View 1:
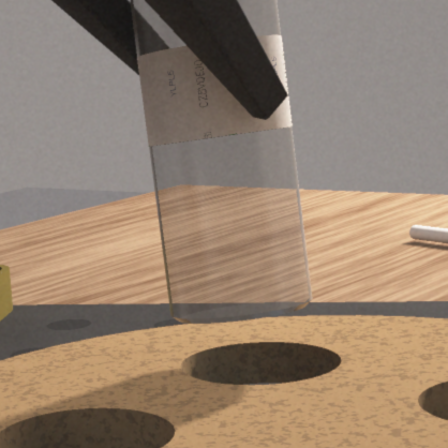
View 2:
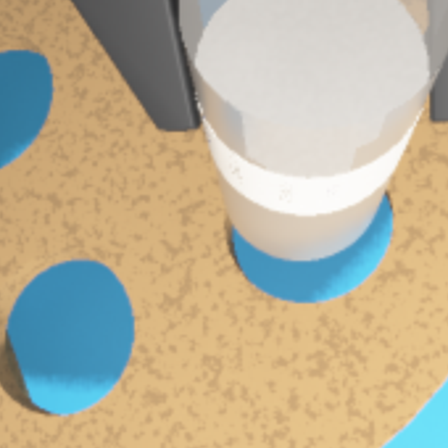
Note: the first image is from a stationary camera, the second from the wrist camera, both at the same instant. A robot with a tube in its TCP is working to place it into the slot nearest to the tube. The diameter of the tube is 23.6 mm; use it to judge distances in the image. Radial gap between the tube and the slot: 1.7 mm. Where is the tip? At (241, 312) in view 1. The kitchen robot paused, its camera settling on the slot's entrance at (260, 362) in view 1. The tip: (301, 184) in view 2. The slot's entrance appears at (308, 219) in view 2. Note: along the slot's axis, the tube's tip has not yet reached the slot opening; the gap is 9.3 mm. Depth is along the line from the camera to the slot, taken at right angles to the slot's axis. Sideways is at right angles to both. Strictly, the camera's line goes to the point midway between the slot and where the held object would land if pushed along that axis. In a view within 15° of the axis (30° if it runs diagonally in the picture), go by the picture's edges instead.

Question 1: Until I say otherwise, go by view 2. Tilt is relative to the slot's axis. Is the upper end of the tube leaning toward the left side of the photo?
No

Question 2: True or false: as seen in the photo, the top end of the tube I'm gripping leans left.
False
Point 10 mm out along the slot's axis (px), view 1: (257, 305)
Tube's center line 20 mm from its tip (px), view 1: (226, 194)
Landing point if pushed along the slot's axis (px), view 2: (308, 200)
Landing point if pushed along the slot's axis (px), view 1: (244, 365)
